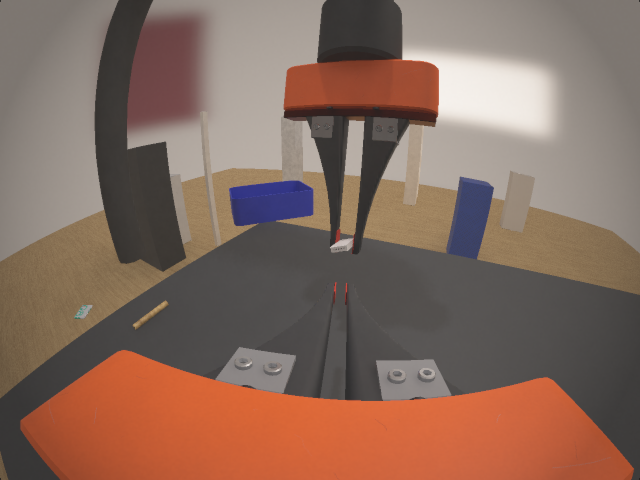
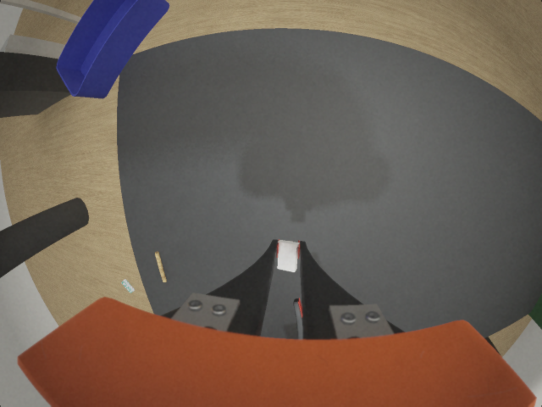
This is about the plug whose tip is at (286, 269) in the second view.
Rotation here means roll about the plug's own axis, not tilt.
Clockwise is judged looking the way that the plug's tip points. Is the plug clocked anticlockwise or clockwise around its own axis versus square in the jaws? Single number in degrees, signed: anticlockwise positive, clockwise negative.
-19
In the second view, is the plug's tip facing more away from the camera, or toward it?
Away
